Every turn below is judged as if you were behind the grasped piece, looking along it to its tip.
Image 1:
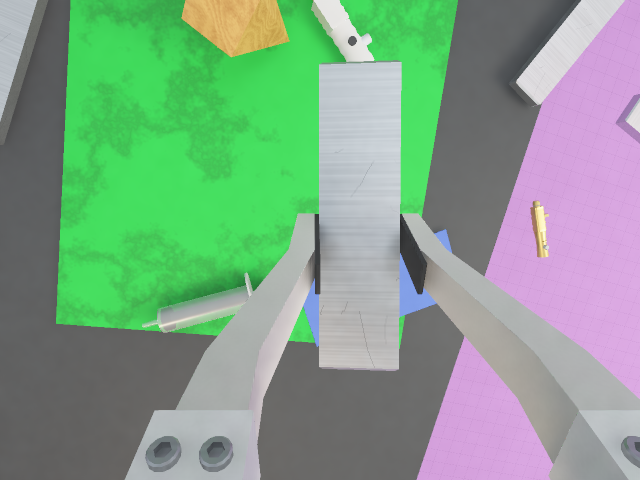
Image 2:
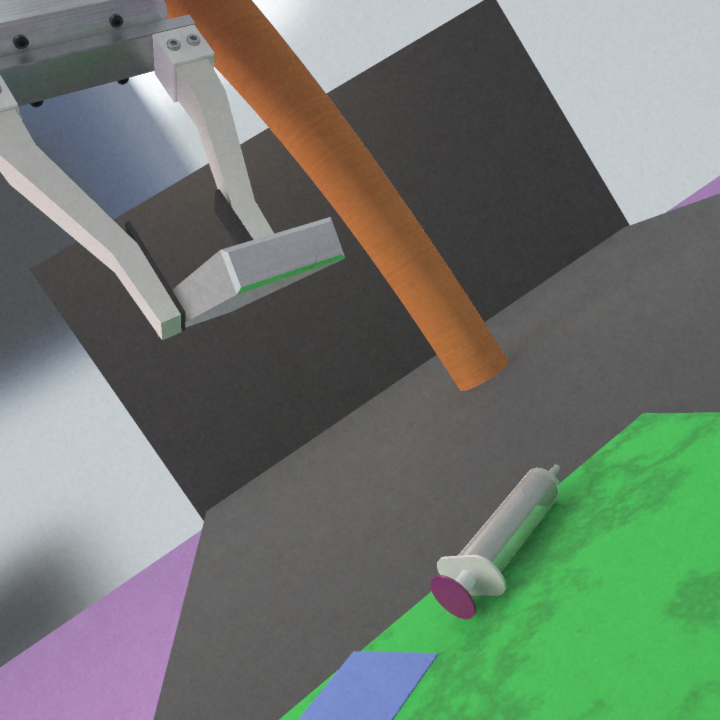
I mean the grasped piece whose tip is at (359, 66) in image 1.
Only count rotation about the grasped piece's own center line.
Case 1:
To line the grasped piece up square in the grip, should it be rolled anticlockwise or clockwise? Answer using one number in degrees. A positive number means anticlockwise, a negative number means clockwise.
-5
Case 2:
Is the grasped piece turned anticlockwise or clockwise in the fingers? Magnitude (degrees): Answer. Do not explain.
anticlockwise, 5°
